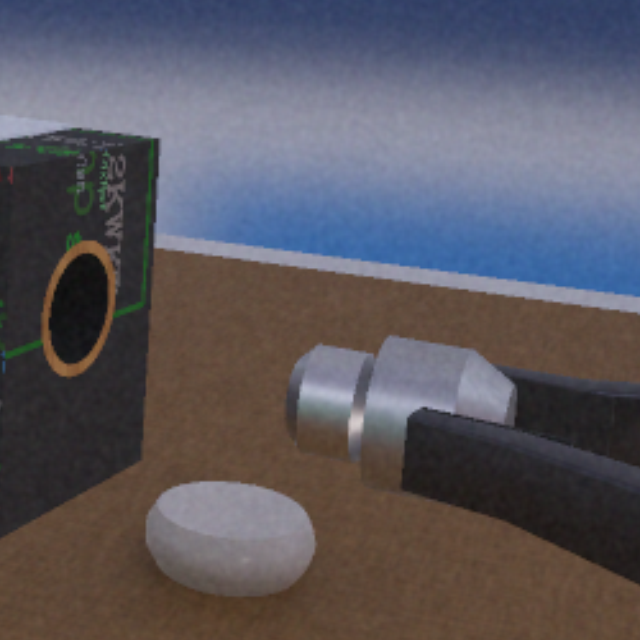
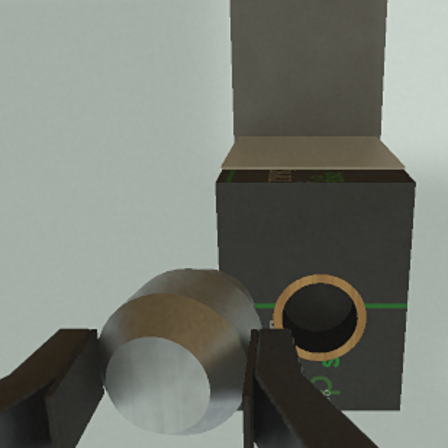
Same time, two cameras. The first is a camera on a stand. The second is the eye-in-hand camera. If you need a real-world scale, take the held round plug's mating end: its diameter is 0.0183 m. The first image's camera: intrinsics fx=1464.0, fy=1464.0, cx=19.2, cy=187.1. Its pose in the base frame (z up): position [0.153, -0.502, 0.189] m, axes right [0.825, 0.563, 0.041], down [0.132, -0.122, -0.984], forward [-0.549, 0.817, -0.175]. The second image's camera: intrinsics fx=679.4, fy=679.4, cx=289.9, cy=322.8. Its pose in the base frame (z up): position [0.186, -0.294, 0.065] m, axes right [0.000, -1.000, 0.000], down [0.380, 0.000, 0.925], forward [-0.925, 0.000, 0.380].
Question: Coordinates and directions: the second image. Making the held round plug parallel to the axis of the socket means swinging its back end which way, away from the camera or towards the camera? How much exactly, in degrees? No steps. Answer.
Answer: 0°
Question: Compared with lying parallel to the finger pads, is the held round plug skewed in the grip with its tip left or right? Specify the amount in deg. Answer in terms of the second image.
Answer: 8° right
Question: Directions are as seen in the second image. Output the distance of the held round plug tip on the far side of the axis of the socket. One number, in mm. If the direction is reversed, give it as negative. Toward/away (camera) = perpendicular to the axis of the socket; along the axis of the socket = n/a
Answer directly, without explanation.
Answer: -12.4
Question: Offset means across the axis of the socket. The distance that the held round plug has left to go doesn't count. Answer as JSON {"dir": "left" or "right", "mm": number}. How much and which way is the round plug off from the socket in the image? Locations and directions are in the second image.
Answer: {"dir": "left", "mm": 23.3}
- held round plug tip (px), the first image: (295, 395)
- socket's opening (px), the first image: (79, 308)
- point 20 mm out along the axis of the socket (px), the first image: (187, 331)
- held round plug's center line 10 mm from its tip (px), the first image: (354, 406)
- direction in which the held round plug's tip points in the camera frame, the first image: [-0.90, -0.13, 0.42]
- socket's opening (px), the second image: (319, 318)
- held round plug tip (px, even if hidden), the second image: (213, 309)
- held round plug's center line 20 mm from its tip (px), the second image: (184, 349)
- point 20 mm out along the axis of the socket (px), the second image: (323, 352)
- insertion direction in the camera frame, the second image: [0.00, -0.38, 0.92]
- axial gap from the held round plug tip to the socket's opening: 29.6 mm
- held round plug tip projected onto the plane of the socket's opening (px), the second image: (226, 264)
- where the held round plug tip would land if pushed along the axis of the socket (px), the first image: (142, 360)
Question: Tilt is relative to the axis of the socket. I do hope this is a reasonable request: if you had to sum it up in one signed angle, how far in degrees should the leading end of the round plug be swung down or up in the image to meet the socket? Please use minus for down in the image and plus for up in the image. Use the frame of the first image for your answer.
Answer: +2°
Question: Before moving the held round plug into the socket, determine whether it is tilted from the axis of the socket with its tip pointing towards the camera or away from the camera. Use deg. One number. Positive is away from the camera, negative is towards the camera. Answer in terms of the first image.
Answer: -8
